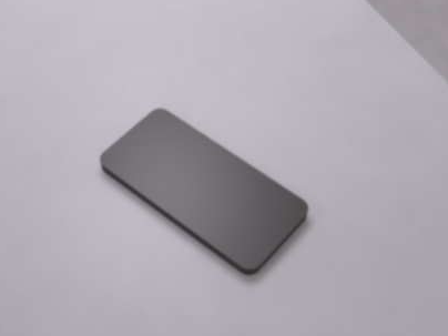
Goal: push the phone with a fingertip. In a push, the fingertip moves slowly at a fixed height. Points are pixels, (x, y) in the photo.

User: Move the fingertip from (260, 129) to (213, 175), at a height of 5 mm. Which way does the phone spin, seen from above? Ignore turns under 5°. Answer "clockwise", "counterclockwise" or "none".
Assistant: none
